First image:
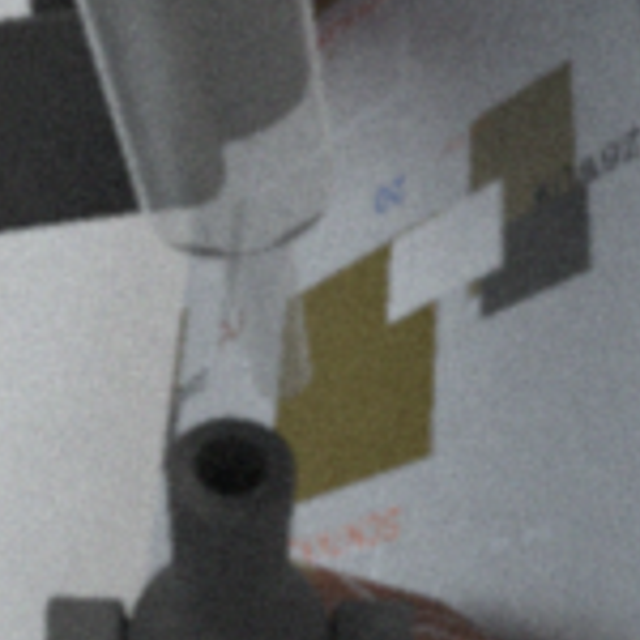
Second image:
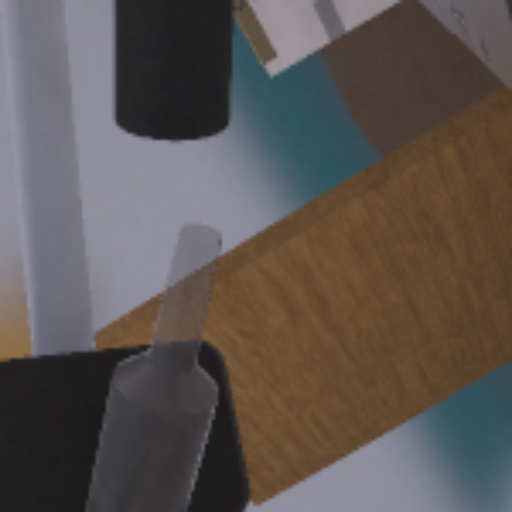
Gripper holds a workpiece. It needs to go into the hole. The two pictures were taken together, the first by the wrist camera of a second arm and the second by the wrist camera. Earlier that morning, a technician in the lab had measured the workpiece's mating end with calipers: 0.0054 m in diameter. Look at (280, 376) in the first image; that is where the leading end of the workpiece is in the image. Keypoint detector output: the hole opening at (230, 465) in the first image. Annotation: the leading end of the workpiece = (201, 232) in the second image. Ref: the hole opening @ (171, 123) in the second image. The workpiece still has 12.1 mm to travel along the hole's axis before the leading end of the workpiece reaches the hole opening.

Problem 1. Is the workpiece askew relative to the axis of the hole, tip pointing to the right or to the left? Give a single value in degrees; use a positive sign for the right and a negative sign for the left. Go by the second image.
10
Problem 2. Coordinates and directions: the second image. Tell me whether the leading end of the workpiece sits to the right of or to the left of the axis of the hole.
Right
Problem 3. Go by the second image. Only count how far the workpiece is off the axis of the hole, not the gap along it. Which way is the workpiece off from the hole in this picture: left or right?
right
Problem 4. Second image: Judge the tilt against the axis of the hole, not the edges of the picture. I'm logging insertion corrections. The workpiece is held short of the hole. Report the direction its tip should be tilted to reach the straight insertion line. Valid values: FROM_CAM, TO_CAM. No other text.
TO_CAM
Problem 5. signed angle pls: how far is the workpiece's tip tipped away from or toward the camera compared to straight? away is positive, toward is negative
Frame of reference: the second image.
+2°
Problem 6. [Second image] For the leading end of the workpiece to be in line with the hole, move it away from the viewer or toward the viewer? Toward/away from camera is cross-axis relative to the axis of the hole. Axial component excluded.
Toward
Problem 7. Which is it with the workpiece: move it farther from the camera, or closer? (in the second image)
Move it closer to the camera, 1.6 mm.
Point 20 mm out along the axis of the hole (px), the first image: (232, 294)
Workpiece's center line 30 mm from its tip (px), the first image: (204, 39)
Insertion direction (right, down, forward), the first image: [0.01, 0.58, 0.81]
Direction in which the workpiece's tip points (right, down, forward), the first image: [0.18, 0.56, 0.81]
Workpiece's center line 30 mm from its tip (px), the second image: (147, 463)
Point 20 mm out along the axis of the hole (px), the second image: (167, 306)
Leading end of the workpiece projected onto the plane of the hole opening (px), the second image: (205, 119)
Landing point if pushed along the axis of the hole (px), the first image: (274, 472)
